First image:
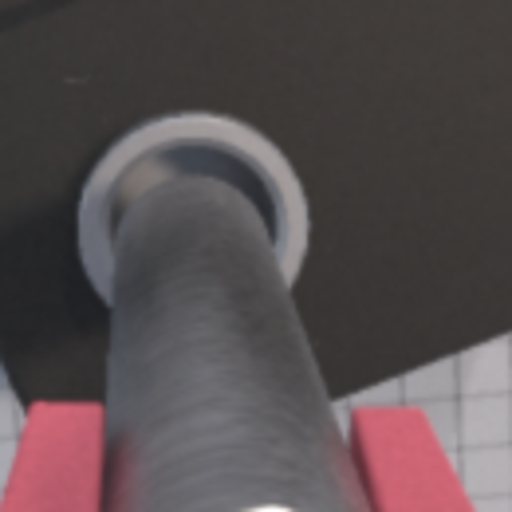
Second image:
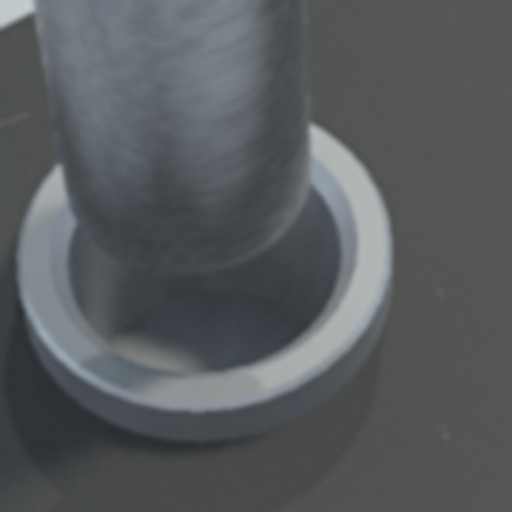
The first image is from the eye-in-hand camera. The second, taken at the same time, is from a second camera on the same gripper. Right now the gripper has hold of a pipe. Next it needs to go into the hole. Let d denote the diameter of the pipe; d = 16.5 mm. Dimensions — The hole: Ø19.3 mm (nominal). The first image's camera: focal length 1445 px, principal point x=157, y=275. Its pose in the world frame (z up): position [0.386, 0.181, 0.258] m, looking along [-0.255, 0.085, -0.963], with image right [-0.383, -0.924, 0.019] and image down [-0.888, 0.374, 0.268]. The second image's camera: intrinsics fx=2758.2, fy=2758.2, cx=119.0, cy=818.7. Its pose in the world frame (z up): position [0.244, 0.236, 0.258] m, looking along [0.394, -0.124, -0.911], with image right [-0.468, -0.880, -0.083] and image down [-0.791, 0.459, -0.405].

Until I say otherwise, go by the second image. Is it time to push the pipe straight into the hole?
Yes. It's lined up and straight, so push it straight in.
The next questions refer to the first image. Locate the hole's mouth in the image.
x=193, y=231
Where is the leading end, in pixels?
x=191, y=251
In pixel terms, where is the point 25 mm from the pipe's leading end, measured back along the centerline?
x=202, y=321
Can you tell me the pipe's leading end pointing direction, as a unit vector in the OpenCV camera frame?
[-0.02, -0.27, 0.96]
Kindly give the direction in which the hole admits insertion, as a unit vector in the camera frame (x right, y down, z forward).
[-0.02, -0.27, 0.96]
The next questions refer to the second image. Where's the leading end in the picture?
x=187, y=172
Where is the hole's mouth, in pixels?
x=203, y=247
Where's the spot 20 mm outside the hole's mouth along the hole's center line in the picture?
x=185, y=58
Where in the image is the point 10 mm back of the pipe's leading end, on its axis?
x=177, y=74
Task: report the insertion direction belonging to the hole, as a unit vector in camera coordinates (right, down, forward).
[0.08, 0.40, 0.91]
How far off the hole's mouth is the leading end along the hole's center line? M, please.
0.0087 m
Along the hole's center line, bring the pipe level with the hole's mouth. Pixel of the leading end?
x=195, y=249
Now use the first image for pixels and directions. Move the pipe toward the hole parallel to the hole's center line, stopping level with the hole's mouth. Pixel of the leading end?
x=188, y=232
